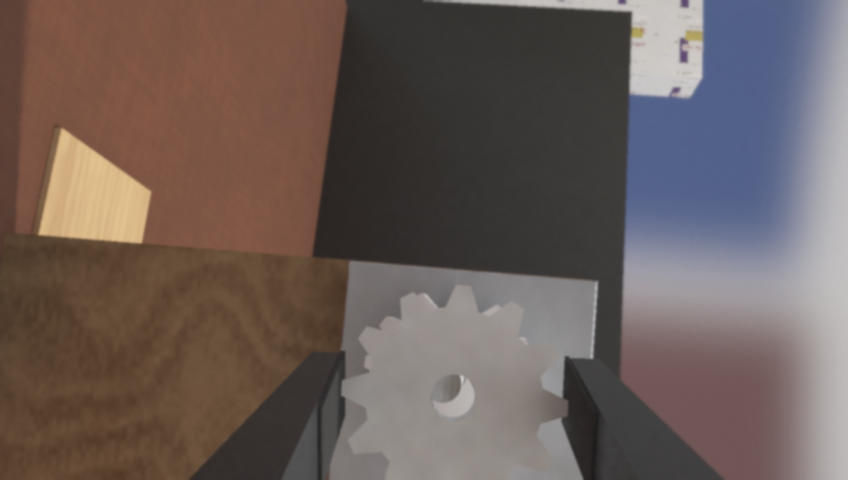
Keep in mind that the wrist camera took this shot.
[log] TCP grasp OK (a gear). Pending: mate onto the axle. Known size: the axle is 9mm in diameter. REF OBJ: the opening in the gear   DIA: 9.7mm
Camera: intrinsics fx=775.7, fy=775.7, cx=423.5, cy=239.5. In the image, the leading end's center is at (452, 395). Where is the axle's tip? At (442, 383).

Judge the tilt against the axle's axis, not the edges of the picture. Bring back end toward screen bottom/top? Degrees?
Toward screen bottom, 3°

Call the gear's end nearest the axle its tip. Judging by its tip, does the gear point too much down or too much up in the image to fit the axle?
down

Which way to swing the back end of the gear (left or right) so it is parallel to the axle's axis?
Left

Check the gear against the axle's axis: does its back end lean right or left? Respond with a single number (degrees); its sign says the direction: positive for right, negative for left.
4

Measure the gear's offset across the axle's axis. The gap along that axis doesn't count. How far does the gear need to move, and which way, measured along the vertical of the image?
1.9 mm toward the top

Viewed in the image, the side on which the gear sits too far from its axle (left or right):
Right

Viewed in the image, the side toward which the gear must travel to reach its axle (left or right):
Left
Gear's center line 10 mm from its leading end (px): (453, 397)
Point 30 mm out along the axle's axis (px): (434, 395)
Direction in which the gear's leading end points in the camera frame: [0.02, 0.15, 0.99]
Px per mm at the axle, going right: 4.2

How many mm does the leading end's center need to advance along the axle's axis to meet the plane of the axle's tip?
Hard to tell from nearly end-on: roughly 5 to 25 mm. A side view would settle it.
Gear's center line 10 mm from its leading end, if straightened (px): (450, 399)
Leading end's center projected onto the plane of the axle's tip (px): (454, 391)
